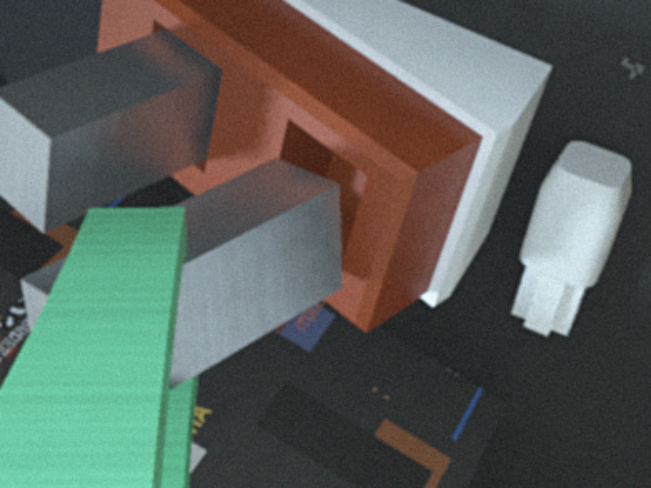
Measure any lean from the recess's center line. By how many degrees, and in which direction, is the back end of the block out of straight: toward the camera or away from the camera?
2°, away from the camera

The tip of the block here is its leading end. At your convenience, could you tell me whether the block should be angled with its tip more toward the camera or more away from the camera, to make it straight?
Away

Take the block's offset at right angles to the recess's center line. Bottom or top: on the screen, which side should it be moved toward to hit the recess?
top

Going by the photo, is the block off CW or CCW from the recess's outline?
It's off 17° CCW.

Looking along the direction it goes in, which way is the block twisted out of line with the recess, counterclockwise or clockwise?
It's twisted 17° counterclockwise out of line.

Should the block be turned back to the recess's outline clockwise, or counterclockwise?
clockwise
